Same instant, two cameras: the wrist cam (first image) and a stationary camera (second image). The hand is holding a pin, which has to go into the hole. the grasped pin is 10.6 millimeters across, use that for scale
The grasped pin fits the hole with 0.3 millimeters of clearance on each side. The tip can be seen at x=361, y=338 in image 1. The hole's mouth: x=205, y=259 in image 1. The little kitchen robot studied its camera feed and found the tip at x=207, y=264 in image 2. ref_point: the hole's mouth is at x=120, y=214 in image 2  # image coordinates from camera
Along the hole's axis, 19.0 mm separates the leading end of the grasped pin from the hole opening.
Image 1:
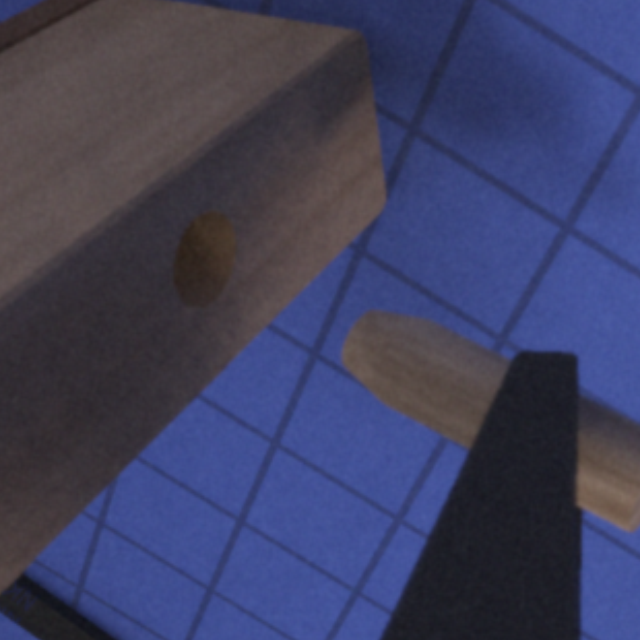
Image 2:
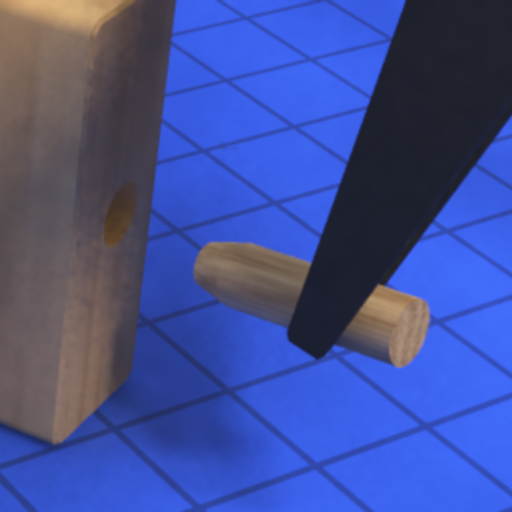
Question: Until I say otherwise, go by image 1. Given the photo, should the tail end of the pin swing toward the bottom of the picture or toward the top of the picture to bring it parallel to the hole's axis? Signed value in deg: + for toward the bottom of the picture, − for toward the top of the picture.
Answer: -13
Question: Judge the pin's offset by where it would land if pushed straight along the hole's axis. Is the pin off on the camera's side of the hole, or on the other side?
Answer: the other side
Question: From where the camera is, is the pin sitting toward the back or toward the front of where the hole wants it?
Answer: back
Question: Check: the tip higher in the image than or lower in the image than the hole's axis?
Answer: Lower
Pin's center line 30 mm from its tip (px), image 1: x=594, y=457
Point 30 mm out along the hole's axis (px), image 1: x=448, y=311
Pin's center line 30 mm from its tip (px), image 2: x=368, y=319
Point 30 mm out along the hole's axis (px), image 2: x=286, y=272
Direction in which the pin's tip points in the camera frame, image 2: [-0.72, -0.33, 0.60]
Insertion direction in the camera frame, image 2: [-0.84, -0.36, 0.40]
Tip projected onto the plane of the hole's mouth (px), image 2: x=102, y=227
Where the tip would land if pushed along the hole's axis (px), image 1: x=213, y=305
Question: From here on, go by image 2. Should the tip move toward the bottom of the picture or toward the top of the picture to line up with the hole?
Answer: Up
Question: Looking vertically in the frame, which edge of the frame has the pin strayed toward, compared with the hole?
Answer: The bottom edge
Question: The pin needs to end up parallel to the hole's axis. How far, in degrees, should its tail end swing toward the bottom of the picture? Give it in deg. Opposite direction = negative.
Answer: 1
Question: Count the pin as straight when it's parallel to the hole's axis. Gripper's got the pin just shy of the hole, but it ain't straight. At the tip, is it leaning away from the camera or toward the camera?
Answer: Away
